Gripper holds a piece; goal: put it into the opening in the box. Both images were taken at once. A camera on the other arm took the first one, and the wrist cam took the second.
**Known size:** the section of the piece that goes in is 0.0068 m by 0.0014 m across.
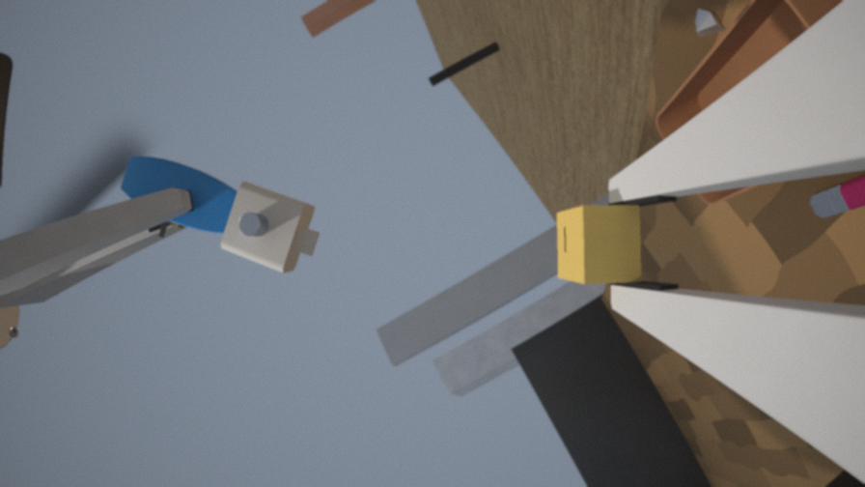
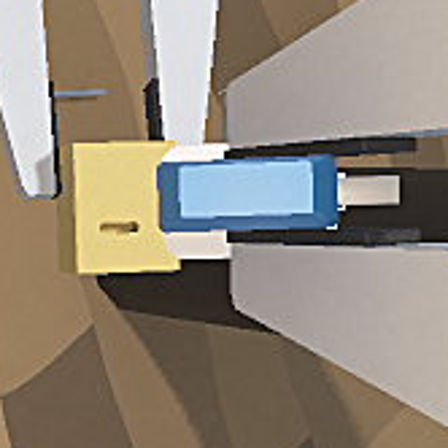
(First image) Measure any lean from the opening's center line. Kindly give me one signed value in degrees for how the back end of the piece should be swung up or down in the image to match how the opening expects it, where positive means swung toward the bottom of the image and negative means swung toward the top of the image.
+20.4°
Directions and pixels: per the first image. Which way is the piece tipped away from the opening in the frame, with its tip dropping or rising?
dropping
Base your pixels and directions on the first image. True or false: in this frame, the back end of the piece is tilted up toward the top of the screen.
True
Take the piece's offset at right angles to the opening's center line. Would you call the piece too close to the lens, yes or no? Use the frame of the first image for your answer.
Yes
